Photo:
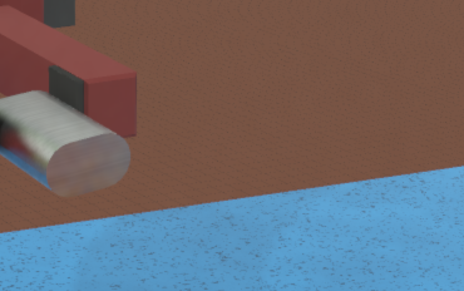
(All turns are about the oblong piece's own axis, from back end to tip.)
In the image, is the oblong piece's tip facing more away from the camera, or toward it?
toward

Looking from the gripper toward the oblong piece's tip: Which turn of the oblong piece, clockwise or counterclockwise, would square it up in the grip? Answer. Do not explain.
counterclockwise

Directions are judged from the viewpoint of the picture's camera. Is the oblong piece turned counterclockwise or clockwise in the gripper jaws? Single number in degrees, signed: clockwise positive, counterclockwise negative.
-5
